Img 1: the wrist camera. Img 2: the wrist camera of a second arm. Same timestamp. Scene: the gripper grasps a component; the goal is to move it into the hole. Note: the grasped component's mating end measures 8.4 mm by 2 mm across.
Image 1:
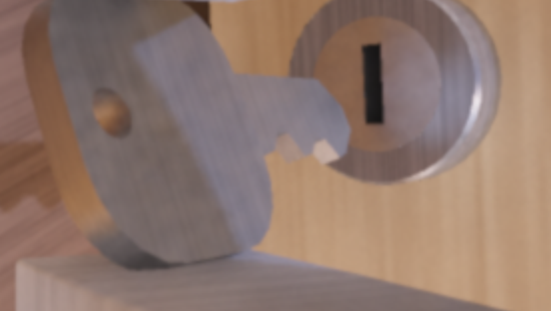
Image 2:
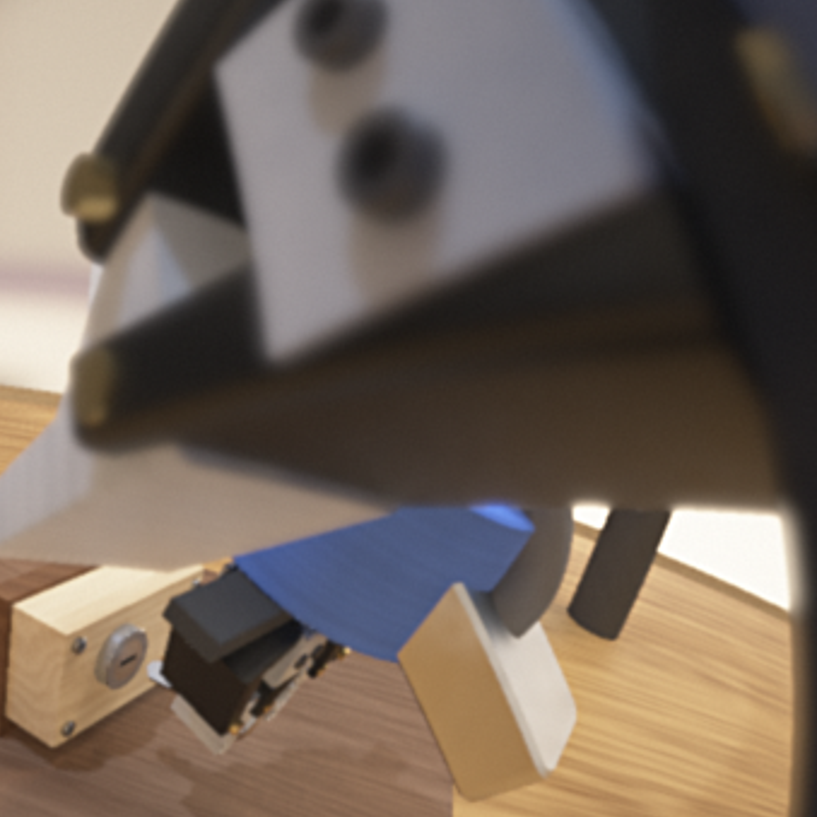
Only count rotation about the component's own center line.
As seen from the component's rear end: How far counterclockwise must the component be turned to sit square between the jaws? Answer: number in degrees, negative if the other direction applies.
-22.1
